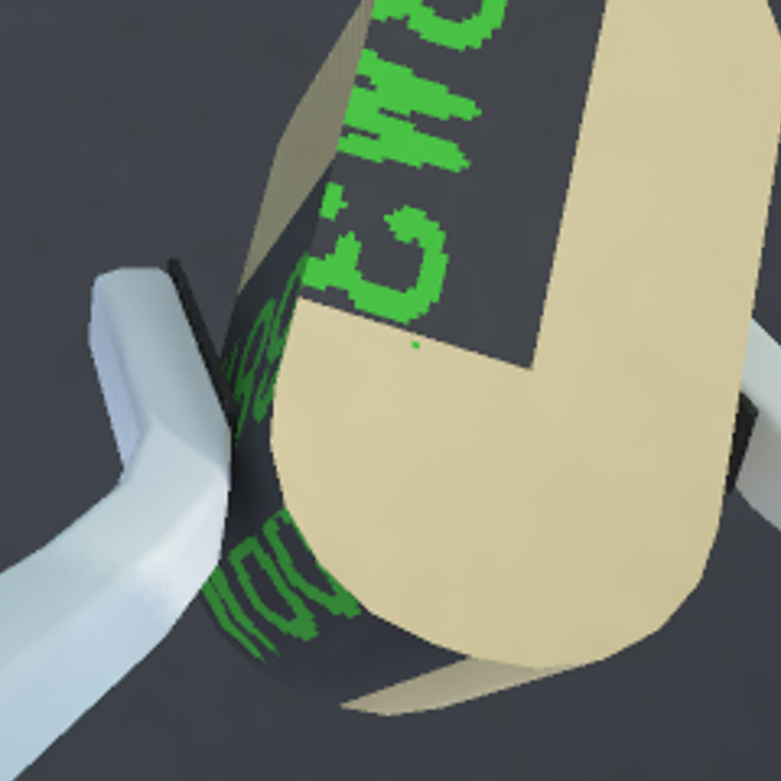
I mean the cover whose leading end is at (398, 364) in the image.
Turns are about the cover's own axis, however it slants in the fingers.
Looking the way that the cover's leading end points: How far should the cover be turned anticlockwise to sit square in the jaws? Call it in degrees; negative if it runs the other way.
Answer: 19
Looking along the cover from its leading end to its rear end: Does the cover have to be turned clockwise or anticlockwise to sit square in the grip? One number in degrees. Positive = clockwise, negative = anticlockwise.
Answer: 19
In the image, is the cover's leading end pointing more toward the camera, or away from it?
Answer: away
